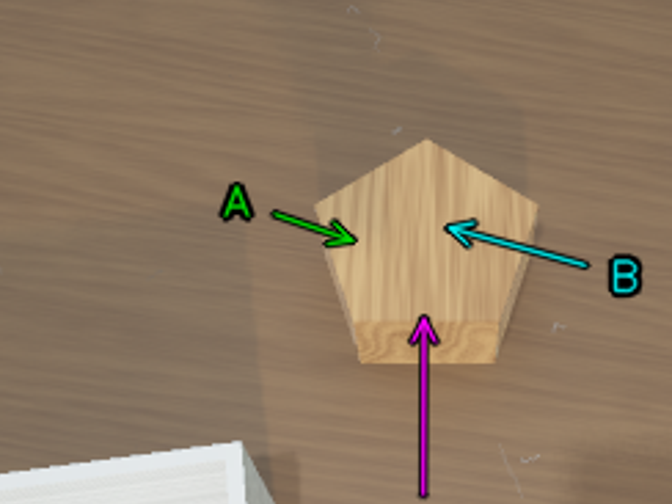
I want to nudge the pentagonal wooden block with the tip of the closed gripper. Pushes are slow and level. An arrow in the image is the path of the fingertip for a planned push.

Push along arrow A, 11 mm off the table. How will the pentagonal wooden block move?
It slides along with almost no turn.
